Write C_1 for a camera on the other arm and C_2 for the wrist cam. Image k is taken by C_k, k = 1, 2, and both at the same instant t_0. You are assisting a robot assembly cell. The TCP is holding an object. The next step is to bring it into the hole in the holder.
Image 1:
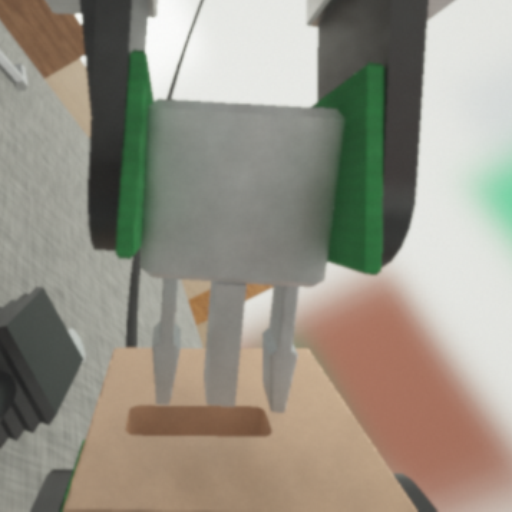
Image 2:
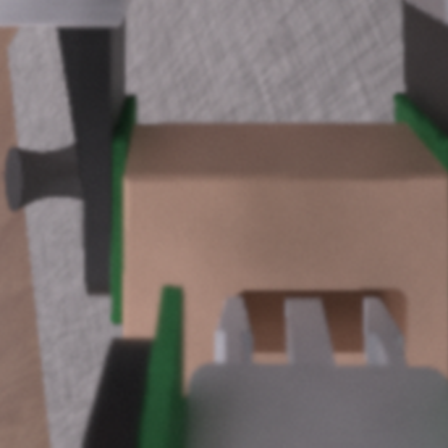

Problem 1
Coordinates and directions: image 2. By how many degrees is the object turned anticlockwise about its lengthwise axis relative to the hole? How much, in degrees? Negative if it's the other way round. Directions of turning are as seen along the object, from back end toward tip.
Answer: 0

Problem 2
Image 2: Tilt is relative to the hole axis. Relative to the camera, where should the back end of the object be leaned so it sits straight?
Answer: Away from the camera

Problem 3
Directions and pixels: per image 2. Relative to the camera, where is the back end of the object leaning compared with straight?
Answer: Toward the camera

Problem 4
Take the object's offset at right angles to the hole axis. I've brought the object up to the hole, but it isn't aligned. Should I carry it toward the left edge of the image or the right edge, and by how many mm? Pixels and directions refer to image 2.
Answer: The right edge, 2.0 mm

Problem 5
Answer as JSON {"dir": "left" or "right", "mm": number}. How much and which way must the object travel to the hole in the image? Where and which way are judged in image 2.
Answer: {"dir": "right", "mm": 2.0}
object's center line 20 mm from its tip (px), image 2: (322, 432)
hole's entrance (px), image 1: (197, 420)
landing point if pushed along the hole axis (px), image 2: (297, 300)
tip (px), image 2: (303, 326)
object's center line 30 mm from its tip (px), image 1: (237, 173)
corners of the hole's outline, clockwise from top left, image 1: (129, 405), (263, 406), (274, 436), (124, 435)

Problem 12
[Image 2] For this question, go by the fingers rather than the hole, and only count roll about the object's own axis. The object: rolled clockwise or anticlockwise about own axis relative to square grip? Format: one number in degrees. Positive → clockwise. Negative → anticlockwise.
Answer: 0

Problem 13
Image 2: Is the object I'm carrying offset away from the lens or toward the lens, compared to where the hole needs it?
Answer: It's offset toward the lens.

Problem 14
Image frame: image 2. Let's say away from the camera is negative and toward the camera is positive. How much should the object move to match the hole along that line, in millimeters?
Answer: -2.9 mm
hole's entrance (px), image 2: (320, 321)
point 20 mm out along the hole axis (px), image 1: (196, 278)
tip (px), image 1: (218, 394)
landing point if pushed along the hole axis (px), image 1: (218, 430)
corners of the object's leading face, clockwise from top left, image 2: (225, 296), (380, 298), (383, 357), (226, 354)
